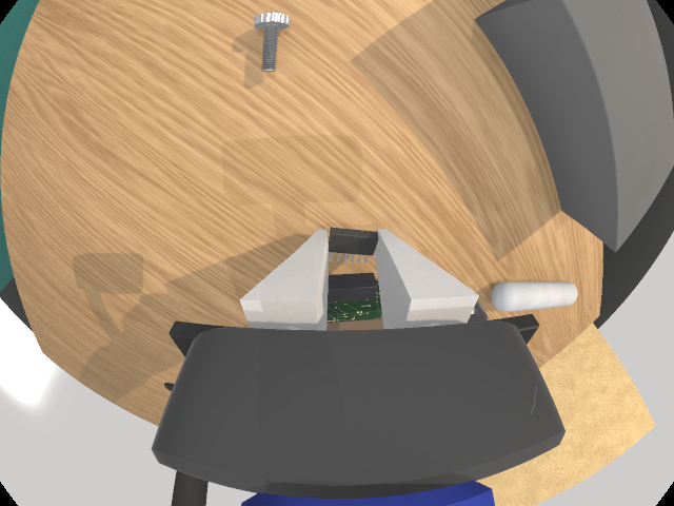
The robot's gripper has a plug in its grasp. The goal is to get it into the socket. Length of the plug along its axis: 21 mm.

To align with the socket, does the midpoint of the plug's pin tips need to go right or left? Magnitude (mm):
0.0 mm

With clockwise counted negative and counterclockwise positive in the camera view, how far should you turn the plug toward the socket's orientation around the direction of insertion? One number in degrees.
+4°

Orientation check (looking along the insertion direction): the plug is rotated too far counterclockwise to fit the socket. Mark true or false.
False

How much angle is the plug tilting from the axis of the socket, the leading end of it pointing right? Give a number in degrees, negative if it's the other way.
-8

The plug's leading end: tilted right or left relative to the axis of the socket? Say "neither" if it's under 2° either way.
left

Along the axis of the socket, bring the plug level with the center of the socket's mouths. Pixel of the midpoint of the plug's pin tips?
(348, 280)

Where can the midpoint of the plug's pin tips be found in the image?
(348, 261)

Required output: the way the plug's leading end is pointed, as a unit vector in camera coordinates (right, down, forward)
[-0.10, 0.65, 0.75]

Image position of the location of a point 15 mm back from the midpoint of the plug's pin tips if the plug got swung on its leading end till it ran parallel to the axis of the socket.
(348, 235)

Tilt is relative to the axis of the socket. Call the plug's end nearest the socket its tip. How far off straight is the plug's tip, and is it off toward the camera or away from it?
16°, away from the camera

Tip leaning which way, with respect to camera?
Away from the camera.

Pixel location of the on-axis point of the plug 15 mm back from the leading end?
(352, 241)

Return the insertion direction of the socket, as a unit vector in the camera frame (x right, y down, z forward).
[0.02, 0.83, 0.55]

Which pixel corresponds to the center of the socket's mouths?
(348, 280)
